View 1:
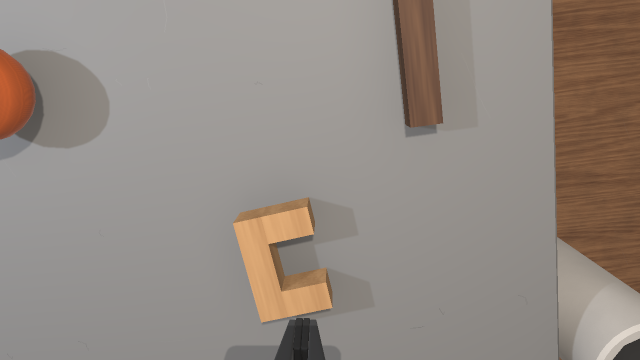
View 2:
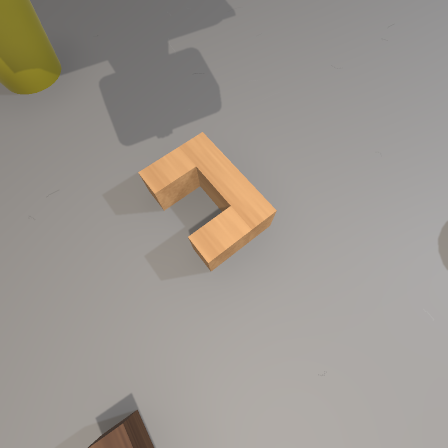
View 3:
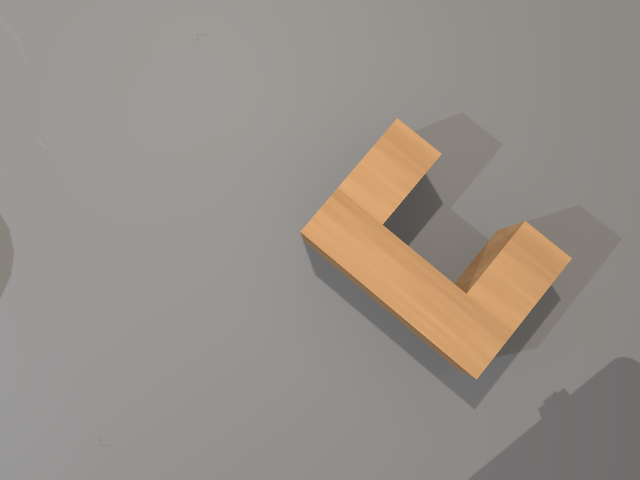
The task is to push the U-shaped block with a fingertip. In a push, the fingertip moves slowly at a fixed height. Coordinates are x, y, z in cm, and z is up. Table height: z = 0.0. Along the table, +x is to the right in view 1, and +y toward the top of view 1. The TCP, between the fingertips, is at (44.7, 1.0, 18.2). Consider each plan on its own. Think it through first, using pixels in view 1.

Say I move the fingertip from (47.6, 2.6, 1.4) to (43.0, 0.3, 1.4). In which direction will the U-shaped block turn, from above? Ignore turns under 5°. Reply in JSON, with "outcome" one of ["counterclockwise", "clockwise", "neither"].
Center of mass: (279, 260)
Path: (357, 186) to (292, 217)
Looking along the push, its line passes 2.5 cm right of the center of mass.
Pushing on the right turns it counterclockwise.
Answer: {"outcome": "counterclockwise"}

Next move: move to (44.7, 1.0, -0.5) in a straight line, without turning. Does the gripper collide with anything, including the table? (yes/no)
Path of the gripper's tip: (303, 332) to (317, 200)
Height above the table: 18.2 cm to -0.5 cm
After 15.4 cm, a finger hits the U-shaped block at (310, 220).
Answer: yes

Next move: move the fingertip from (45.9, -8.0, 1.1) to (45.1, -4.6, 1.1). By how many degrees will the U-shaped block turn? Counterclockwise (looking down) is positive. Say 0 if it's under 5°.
Center of mass: (279, 260)
Path: (332, 319) to (322, 278)
Looking along the push, its line passes 2.7 cm right of the center of mass.
Pushing on the right turns it counterclockwise.
Answer: 15

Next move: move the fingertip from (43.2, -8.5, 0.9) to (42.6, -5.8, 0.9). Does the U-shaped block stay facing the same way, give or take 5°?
Center of mass: (279, 260)
Path: (298, 324) to (289, 292)
The line of the push goes through the center of mass.
That leaves almost no lever to turn it.
Answer: Yes
